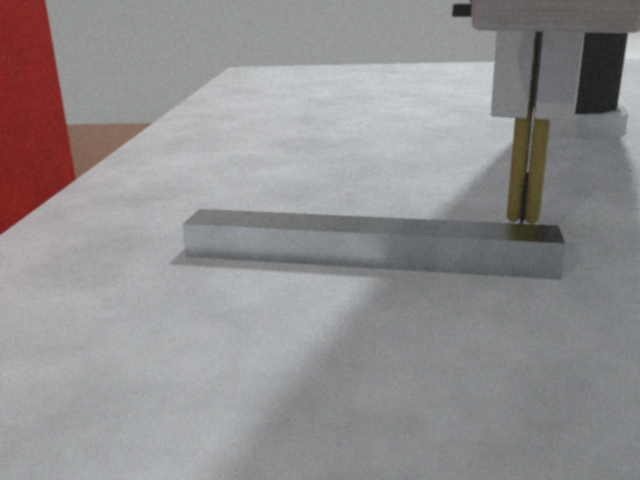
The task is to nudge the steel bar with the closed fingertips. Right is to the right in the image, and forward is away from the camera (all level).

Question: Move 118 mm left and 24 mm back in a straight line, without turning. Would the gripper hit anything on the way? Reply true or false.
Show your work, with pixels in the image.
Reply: Path of the gripper's tip: (523, 217) to (301, 240)
Height above the table: 12 mm to 12 mm
After 45 mm, a finger hits the steel bar at (452, 220).
Answer: true
